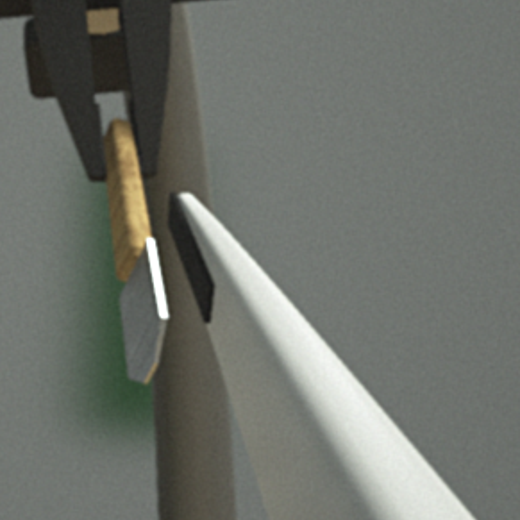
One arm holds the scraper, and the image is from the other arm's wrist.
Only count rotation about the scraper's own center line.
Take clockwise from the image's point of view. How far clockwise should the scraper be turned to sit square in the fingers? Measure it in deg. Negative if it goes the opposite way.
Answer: -22
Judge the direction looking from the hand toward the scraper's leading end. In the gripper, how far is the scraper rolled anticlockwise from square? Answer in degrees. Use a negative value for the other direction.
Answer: 22
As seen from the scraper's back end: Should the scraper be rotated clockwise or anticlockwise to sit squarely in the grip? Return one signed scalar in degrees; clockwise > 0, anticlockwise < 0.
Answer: 22
